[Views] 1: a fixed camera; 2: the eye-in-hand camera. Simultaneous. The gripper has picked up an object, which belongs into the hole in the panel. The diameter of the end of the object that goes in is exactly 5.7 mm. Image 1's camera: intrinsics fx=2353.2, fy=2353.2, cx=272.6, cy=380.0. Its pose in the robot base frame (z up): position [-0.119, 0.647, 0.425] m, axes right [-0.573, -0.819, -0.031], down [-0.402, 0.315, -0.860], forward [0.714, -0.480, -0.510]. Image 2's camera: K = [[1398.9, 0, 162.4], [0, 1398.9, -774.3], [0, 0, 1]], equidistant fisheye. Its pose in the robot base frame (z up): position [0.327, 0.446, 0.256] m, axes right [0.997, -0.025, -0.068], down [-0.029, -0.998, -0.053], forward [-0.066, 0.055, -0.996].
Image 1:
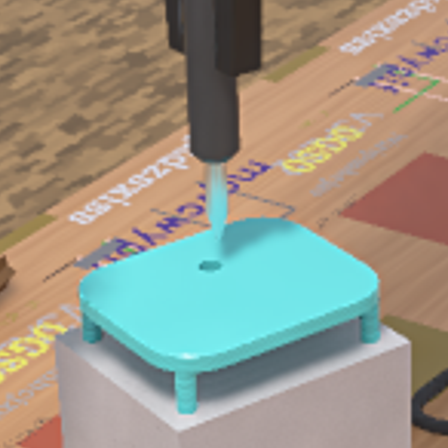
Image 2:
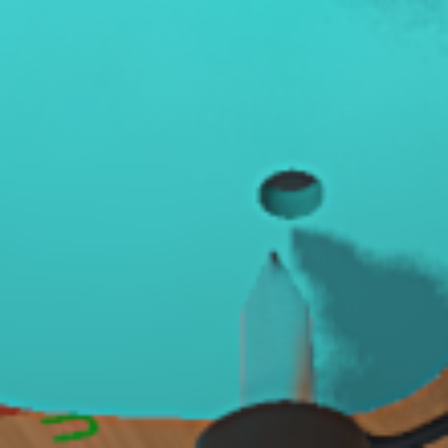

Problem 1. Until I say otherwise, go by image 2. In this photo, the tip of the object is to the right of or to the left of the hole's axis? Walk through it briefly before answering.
Tip at (272, 254), hole at (291, 194)
Gap along the axis ≈ 6.9 mm
Pushed straight in, it lands at (272, 210)
Its miss has a component of 18.8 px left
Scale that way ≈ 11.01 px/mm
Offset = 18.8 / 11.01 = 1.7 mm
So: Left

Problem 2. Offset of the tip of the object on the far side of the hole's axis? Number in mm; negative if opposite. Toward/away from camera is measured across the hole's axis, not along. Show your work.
Image 2: tip at (272, 254), hole at (291, 194)
Image 1: tip at (218, 241), hole at (210, 265)
Let g be the gap along the axis, d the offset away from image 2's camera, and s the offset to the right in image 2
s ≈ -1.7 mm
In image 2 it looks 5.6 mm out along the axis: 0.6 g + 0.8 d + 0.01 s = 5.6
In image 1 it looks 5.9 mm out along the axis: 0.88 g + 0.25 d + 0.39 s = 5.9
Solving: g = 6.9 mm, d = 1.8 mm
So: 1.8
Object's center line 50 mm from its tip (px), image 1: (211, 54)
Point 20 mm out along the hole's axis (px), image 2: (293, 331)
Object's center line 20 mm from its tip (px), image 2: (279, 407)
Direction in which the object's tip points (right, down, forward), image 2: [0.04, 0.03, 1.00]
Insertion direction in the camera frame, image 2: [0.07, 0.05, 1.00]
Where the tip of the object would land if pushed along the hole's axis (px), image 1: (219, 266)
